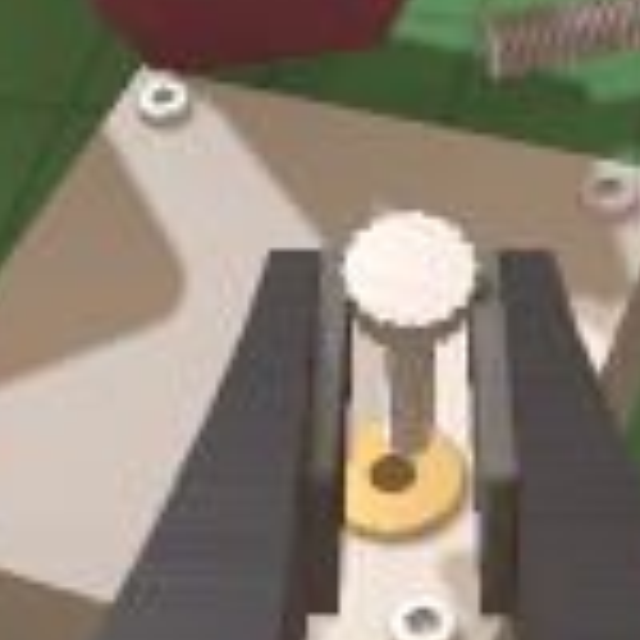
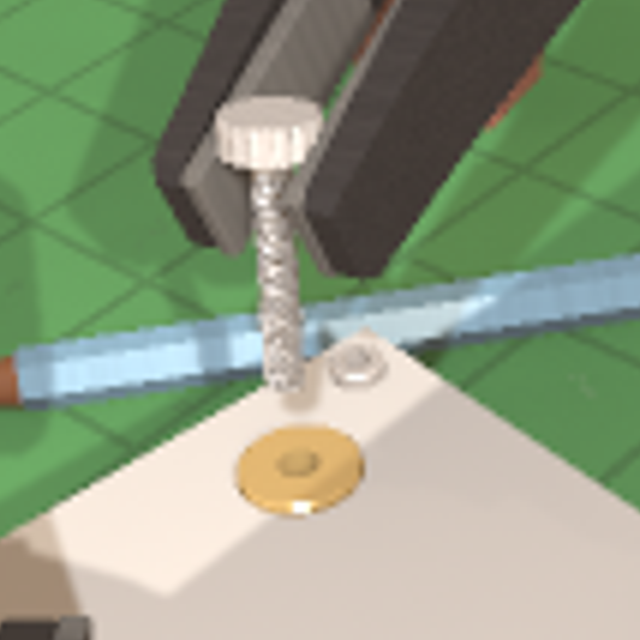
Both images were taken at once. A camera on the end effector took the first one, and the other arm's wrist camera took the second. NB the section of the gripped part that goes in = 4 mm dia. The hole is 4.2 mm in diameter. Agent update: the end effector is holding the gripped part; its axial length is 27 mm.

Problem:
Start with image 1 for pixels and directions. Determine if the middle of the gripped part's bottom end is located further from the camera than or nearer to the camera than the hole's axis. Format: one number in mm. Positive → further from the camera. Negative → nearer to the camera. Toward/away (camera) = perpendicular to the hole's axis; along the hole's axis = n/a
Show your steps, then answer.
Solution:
Image 1: tip at (409, 437), hole at (392, 473)
Image 2: tip at (284, 384), hole at (298, 463)
Let g be the gap along the axis, d the offset away from image 1's camera, and s the offset to the right in image 1
s ≈ 1.7 mm
In image 1 it looks 2.8 mm out along the axis: 0.62 g + 0.79 d - 0.01 s = 2.8
In image 2 it looks 7.7 mm out along the axis: 0.77 g - 0.54 d + 0.35 s = 7.7
Solving: g = 7.6 mm, d = -2.4 mm
So: -2.4
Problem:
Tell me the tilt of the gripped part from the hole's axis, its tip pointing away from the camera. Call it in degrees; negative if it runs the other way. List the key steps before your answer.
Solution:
If it were straight, the gripped part would be seen about 39° from end-on
It's seen about 26° from end-on
Its tail end leans 39 - 26 = 13° nearer to the camera, so its tip points further from the camera
So: +13
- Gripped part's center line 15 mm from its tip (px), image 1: (409, 349)
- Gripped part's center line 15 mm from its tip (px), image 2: (275, 237)
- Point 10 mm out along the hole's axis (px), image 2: (286, 383)
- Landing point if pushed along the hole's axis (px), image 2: (294, 444)
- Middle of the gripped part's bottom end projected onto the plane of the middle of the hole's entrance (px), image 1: (415, 493)
